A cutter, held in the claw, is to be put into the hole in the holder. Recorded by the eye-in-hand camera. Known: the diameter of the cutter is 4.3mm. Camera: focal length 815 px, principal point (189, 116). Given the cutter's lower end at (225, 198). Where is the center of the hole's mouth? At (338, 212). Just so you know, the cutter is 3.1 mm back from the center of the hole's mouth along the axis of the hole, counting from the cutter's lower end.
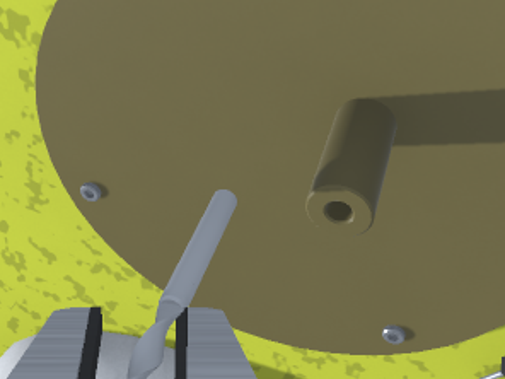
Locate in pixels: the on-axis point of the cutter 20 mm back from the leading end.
(189, 272)
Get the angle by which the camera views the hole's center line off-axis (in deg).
44
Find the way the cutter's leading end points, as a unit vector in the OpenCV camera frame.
[0.32, -0.49, 0.81]
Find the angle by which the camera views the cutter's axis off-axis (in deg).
39
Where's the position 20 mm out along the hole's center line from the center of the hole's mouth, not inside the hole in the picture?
(312, 301)
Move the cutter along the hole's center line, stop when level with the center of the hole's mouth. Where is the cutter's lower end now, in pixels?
(231, 186)
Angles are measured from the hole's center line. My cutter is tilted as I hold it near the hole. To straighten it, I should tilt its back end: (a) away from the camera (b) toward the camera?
a
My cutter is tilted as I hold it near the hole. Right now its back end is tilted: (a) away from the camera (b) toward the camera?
b
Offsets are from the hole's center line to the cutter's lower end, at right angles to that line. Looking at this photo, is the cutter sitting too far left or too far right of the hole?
It's sitting too far left.
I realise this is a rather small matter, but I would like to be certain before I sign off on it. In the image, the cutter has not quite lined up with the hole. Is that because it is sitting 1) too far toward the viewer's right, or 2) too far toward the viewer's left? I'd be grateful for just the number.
2
